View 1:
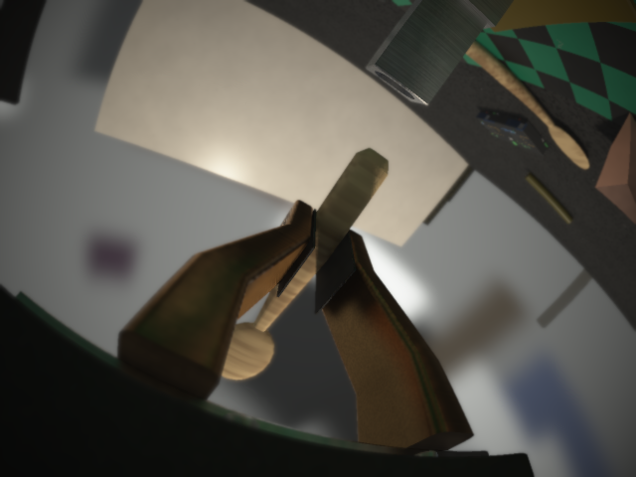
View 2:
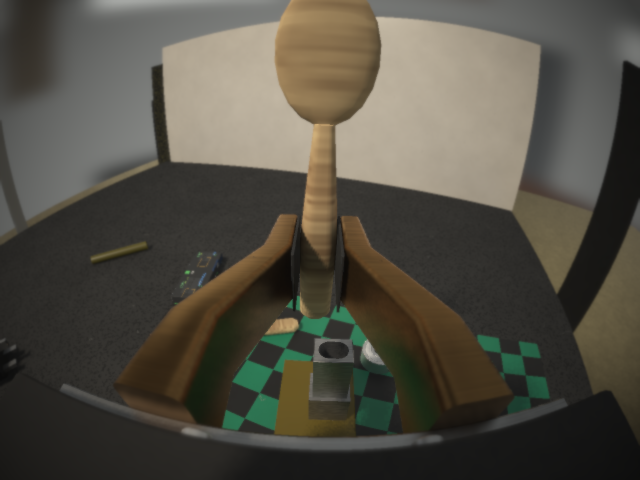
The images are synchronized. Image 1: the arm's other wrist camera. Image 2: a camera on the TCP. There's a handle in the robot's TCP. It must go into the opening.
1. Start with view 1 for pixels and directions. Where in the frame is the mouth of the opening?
(394, 85)

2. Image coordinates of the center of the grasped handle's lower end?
(378, 154)

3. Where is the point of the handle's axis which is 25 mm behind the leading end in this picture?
(337, 213)

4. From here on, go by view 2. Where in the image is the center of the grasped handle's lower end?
(314, 314)

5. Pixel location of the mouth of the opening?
(333, 349)

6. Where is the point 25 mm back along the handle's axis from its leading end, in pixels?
(316, 275)

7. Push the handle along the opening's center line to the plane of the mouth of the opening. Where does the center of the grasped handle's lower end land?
(314, 344)

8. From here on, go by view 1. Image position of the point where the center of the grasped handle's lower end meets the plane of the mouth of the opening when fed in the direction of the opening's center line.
(415, 103)

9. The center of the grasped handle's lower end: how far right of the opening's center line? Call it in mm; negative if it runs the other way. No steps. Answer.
8.8

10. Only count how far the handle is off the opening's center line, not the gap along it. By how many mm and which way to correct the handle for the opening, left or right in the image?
8.8 mm left

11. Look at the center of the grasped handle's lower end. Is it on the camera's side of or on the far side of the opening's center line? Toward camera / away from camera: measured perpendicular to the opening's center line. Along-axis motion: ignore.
Far side

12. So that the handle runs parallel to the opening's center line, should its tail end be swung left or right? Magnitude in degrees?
1° left

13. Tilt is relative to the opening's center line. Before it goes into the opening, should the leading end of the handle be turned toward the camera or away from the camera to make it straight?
toward

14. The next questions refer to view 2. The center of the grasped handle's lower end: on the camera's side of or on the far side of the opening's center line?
Far side

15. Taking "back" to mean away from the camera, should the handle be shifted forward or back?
forward
